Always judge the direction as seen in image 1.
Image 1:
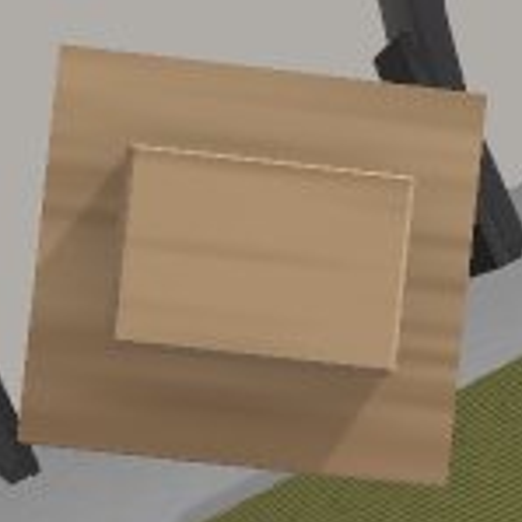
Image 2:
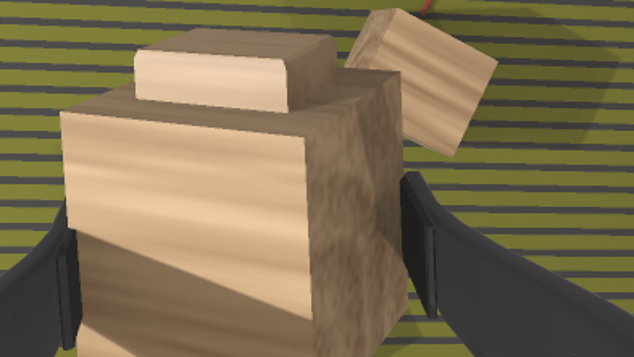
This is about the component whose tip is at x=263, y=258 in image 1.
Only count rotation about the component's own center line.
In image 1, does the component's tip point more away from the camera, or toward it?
Toward

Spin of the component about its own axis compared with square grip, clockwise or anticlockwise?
Clockwise

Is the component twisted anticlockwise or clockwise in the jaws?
Clockwise
